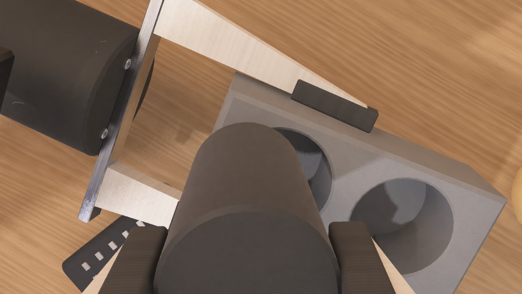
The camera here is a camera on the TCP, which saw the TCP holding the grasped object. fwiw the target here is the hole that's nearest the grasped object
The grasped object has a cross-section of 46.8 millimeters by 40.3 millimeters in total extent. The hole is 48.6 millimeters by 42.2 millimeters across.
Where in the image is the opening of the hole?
[278, 182]
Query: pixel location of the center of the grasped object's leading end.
[246, 175]
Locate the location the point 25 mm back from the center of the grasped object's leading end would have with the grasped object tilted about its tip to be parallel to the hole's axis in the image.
[244, 201]
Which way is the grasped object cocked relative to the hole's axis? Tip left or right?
left
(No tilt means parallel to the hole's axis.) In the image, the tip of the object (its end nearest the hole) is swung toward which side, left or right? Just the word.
left
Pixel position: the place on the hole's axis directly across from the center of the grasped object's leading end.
[278, 190]
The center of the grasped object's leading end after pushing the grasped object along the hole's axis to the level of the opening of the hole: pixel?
[247, 167]
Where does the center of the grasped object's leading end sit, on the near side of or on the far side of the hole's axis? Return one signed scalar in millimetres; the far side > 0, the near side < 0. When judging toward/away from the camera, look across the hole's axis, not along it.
-6.3
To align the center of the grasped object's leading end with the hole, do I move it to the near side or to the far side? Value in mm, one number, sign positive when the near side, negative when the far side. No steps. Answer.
-6.3
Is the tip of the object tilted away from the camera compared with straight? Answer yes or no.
yes
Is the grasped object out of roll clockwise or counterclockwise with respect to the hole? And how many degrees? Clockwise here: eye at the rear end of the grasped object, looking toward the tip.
36° clockwise
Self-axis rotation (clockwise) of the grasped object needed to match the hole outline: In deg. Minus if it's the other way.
-36
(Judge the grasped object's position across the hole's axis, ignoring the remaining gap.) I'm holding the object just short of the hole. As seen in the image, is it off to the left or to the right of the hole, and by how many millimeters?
To the left, 11.8 mm
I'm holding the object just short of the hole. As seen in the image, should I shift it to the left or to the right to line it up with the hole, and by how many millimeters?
To the right, 11.8 mm
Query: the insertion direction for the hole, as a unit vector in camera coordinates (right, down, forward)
[0.00, -0.29, 0.96]
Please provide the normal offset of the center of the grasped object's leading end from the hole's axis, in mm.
13.4
